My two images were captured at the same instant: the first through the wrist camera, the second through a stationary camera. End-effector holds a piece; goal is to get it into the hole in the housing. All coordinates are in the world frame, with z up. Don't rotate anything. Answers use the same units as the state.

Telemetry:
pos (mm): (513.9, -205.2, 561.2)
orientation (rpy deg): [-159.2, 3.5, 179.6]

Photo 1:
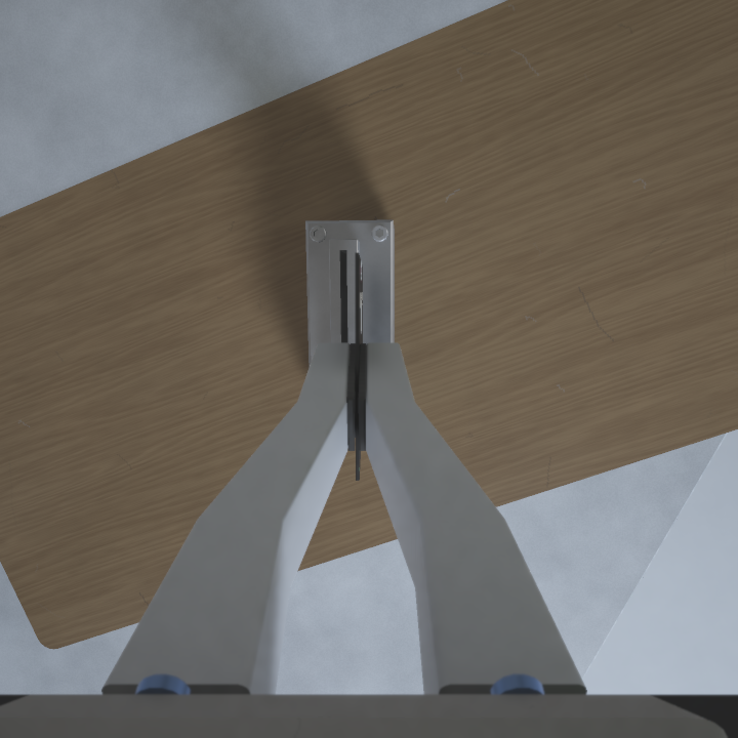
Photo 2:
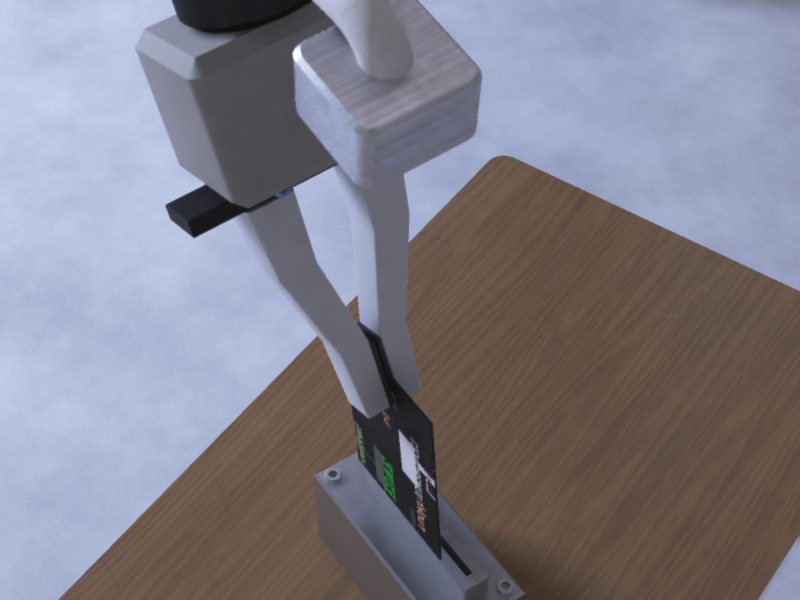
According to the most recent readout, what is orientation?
[-159.2, 3.5, 179.6]
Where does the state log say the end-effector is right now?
(513.9, -205.2, 561.2)
